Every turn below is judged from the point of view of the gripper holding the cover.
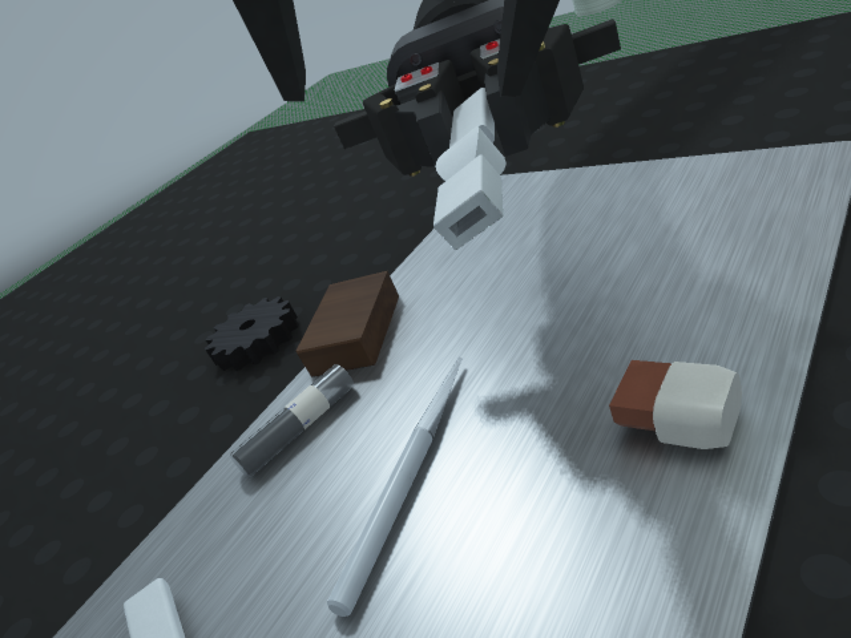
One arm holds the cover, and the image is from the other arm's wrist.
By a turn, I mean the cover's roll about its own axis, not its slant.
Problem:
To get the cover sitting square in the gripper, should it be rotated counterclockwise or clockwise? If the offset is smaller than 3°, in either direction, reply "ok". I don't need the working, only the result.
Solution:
Counterclockwise

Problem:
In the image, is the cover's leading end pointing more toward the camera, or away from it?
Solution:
Toward
